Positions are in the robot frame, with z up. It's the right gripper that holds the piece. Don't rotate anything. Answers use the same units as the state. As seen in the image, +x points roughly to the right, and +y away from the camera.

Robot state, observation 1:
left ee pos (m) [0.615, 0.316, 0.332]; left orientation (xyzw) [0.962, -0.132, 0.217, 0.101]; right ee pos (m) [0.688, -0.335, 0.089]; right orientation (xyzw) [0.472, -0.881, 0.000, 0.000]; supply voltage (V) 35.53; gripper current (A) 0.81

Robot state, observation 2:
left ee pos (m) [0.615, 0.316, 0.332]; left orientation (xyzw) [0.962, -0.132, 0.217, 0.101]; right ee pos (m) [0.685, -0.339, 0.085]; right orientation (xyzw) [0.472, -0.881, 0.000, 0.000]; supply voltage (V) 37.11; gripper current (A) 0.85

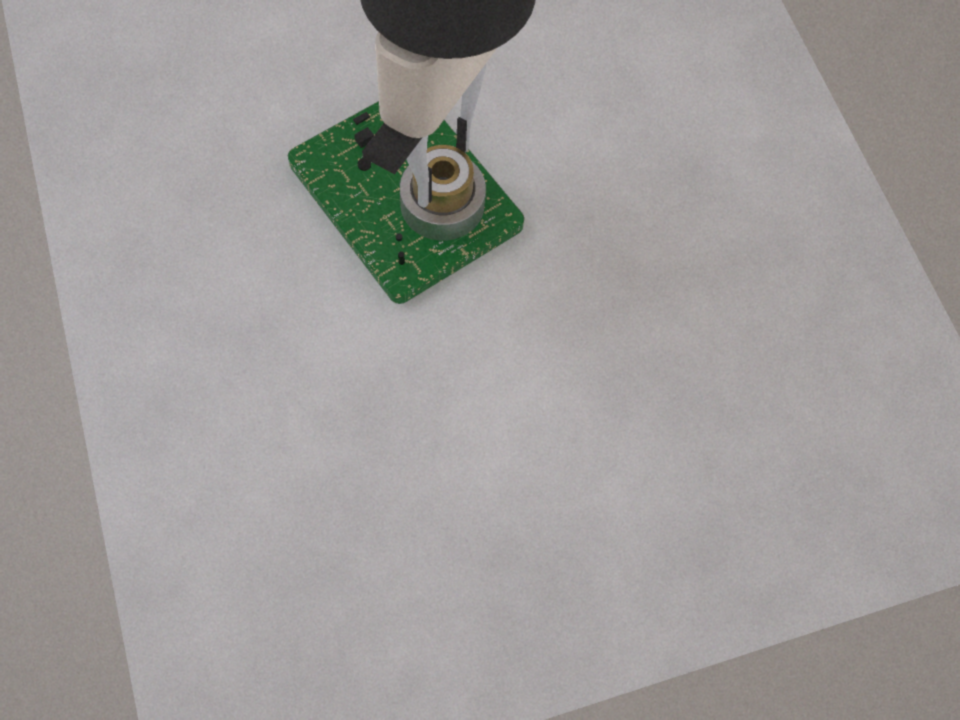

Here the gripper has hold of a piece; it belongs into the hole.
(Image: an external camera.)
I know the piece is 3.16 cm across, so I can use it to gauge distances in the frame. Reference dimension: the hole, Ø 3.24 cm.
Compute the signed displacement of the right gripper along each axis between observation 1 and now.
[-0.003, -0.004, -0.004]
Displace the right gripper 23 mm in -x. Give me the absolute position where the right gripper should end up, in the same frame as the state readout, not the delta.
[0.662, -0.339, 0.085]
